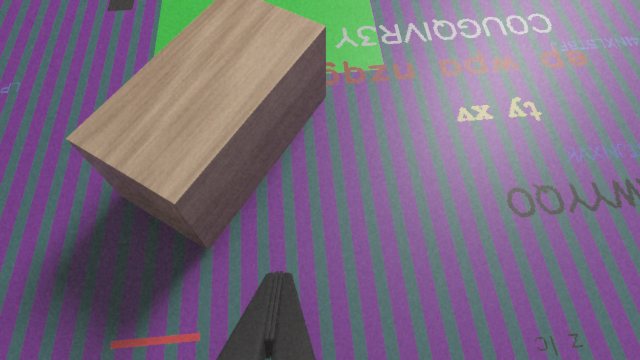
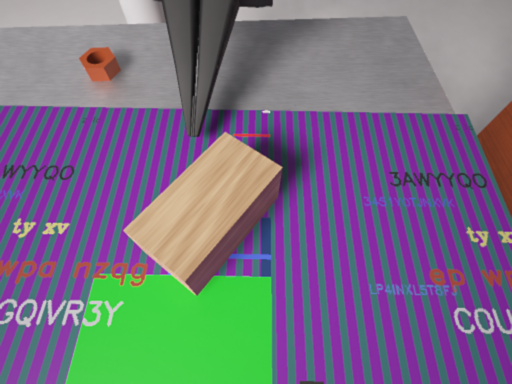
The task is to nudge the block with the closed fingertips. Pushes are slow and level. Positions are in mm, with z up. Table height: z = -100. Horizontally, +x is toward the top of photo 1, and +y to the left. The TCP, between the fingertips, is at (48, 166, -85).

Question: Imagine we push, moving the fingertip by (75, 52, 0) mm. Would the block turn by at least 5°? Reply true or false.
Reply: true

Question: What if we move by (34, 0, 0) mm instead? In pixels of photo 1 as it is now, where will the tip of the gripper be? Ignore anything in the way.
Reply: (283, 199)

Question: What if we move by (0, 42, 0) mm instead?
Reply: (171, 280)

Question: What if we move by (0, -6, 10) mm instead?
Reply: (294, 272)

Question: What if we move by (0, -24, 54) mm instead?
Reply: (349, 223)
